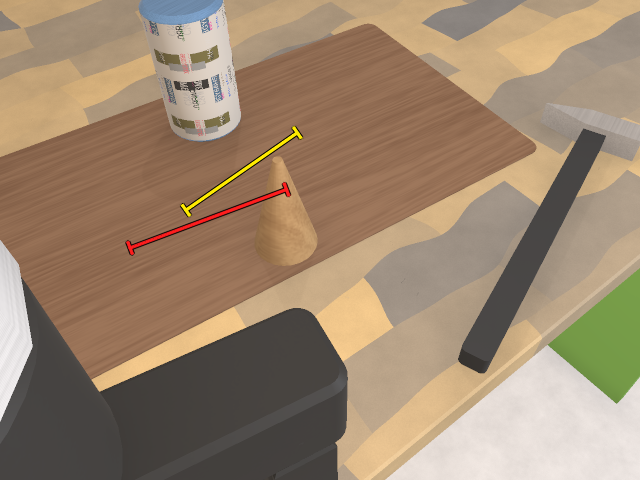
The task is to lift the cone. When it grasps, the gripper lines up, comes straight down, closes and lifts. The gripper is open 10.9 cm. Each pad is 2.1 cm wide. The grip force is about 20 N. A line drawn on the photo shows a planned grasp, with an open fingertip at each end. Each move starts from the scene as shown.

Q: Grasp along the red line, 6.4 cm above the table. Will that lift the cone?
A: No

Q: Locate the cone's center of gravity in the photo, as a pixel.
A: (283, 219)

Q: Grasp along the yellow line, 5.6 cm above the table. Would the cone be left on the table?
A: Yes
